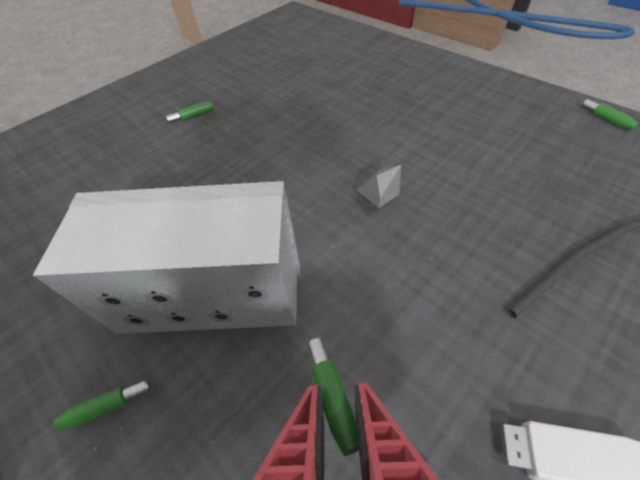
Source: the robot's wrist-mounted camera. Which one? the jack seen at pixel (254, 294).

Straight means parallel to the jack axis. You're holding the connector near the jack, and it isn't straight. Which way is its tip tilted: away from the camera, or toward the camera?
away
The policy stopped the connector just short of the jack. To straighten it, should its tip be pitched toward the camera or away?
Its tip should be pitched toward the camera.
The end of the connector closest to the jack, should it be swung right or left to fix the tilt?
It should be swung right.
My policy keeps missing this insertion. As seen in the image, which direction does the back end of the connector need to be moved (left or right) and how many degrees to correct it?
Left, 14 degrees
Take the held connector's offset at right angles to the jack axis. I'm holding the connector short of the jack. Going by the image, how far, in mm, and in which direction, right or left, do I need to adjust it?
23.9 mm, left
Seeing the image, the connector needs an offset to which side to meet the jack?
The left
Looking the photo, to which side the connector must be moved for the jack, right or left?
Left
